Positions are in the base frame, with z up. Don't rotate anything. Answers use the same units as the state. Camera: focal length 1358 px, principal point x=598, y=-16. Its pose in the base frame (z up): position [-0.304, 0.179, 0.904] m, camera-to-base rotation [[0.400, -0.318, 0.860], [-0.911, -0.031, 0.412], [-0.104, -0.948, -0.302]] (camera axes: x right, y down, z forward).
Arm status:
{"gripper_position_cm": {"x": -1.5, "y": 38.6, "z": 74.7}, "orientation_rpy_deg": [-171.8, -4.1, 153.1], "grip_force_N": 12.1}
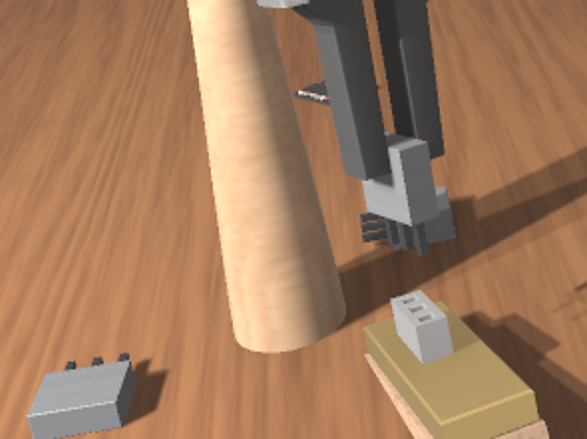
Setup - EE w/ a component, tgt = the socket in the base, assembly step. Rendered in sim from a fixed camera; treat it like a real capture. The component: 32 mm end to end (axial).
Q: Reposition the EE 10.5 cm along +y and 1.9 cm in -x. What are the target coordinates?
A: {"x": -3.4, "y": 49.1, "z": 74.7}
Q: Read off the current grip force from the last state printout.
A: 12.1 N
